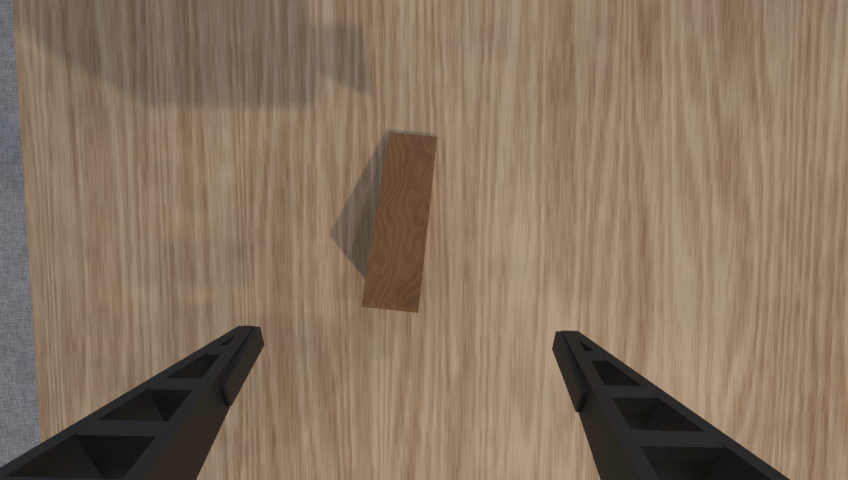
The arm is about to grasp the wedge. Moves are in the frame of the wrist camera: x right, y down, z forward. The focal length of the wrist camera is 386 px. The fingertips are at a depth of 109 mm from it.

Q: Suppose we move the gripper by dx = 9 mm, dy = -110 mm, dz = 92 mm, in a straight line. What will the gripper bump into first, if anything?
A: Nothing
